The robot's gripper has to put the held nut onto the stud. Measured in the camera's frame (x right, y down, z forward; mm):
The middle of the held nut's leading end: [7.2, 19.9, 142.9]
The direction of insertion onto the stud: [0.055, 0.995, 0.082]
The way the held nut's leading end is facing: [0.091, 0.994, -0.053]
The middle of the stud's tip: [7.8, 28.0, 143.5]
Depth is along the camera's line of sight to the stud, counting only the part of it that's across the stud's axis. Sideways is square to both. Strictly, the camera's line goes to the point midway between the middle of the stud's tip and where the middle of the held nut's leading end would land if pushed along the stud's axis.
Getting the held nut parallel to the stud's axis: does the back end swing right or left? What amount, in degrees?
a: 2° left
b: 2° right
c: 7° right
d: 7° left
b
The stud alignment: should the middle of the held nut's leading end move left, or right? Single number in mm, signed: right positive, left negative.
0.2
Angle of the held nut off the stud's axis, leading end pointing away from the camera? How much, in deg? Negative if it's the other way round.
-8
